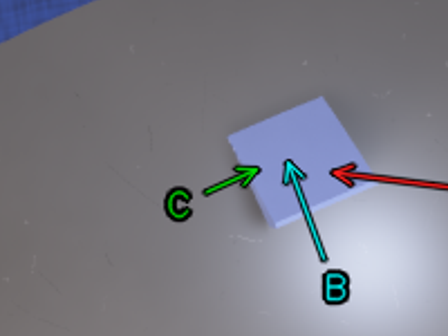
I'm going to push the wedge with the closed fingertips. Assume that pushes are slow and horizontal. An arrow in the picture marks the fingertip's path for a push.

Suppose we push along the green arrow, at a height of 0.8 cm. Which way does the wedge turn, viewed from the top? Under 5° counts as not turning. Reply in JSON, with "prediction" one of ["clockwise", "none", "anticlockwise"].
{"prediction": "clockwise"}
